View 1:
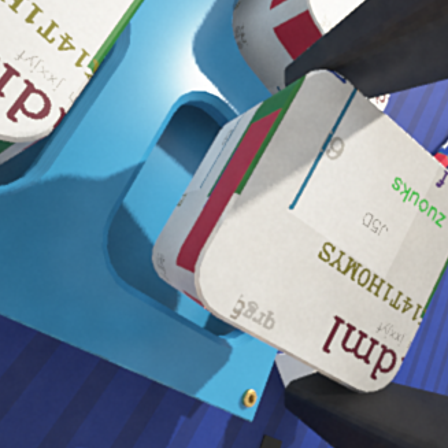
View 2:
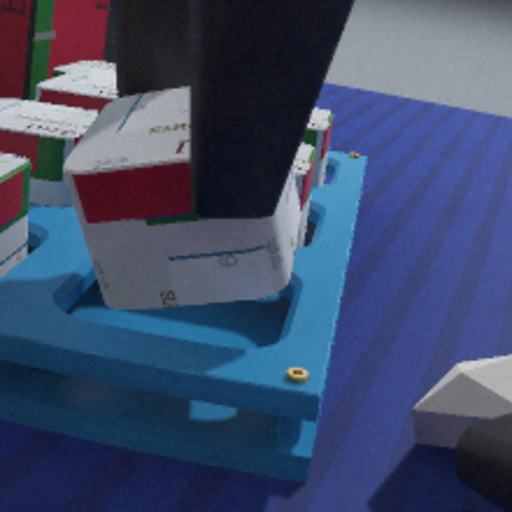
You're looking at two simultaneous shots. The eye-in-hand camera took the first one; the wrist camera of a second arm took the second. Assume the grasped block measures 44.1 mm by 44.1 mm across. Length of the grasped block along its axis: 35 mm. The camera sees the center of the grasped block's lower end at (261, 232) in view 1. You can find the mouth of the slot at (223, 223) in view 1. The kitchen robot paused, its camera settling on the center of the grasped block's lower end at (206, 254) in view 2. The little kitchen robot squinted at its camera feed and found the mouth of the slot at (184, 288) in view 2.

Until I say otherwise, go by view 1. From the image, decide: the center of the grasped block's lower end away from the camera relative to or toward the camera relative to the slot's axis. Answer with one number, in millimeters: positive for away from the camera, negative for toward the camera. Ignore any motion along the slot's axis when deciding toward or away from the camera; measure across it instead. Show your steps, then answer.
View 1: leading end at (261, 232), slot at (223, 223)
View 2: leading end at (206, 254), slot at (184, 288)
Let g be the gap along the axis, d the offset away from view 1's camera, and s the offset downward in view 1
s ≈ 2.7 mm
In view 1 it looks 9.3 mm out along the axis: 0.65 g + 0.76 d - 0.01 s = 9.3
In view 2 it looks 4.6 mm across the axis (right is positive): 0.92 d + 0.38 s = 4.6
Solving: g = 9.8 mm, d = 3.9 mm
Final answer: +3.9

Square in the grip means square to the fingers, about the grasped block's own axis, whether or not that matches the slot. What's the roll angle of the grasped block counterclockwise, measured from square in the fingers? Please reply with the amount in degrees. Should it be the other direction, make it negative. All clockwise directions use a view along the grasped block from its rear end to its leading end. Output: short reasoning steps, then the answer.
Across its leading end, its midline runs from (219, 308) to (300, 160)
Square in the fingers, that would run from (259, 317) to (263, 146)
So it's rolled about 30° clockwise
Final answer: -30

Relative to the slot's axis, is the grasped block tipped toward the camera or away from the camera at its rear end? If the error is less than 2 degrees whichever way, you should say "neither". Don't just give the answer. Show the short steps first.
If it were straight, the grasped block would be seen about 46° from end-on
It's seen about 26° from end-on
Its rear end leans 46 - 26 = 20° toward the camera, so its leading end points away from the camera
Final answer: Toward

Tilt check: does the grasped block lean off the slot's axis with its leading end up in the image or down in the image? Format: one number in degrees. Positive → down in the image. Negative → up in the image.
-2

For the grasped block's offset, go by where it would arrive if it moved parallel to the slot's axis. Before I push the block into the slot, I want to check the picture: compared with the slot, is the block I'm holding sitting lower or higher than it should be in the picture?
lower
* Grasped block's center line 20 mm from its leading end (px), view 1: (303, 235)
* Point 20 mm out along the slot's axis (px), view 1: (281, 220)
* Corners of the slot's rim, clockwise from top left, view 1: (196, 78), (307, 198), (247, 352), (92, 261)
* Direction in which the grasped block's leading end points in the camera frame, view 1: [-0.35, -0.05, 0.94]
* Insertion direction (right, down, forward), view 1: [-0.66, 0.00, 0.76]
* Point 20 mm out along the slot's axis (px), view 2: (192, 211)
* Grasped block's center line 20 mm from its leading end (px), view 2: (188, 181)
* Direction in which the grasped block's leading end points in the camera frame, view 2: [0.15, 0.88, 0.44]
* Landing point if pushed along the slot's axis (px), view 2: (202, 292)
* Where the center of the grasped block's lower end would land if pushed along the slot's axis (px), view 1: (234, 233)

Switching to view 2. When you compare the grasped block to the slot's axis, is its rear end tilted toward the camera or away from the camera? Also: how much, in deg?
10 degrees toward
